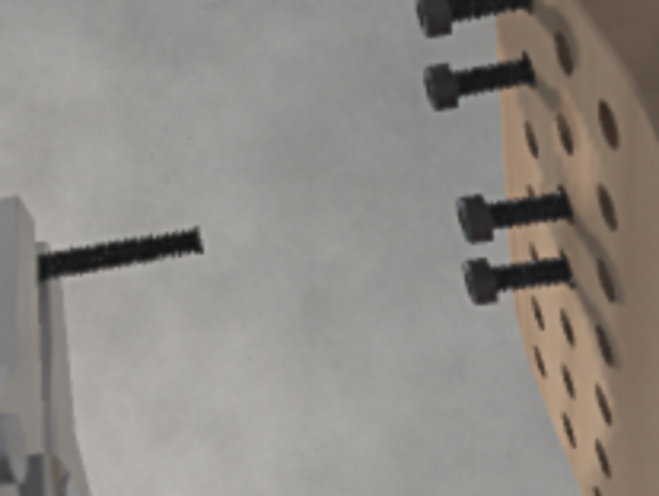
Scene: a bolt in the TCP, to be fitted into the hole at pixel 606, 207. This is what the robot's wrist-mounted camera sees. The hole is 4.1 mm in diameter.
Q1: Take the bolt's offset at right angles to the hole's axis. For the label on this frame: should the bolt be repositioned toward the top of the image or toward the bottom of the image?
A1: Bottom
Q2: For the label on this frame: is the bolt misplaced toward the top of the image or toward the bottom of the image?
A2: Top
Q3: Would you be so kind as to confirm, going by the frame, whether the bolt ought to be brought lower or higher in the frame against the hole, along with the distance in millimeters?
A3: Lower, 2.8 mm
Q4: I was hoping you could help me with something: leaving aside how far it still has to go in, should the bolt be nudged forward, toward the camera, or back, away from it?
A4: forward
